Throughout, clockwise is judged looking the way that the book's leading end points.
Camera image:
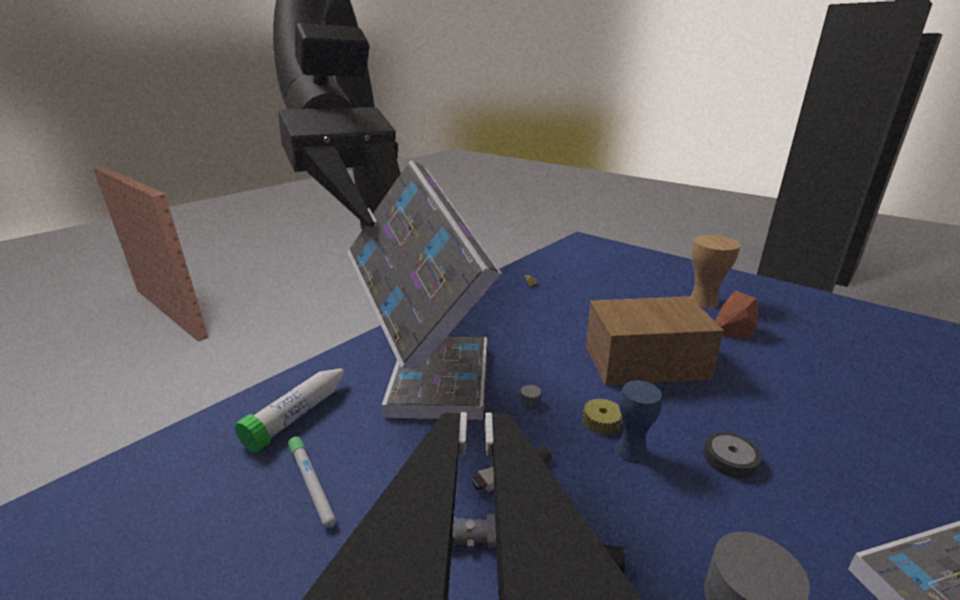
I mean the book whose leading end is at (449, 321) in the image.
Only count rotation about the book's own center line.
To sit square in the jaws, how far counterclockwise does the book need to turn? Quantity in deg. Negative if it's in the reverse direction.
-30
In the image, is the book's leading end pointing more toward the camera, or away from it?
Toward
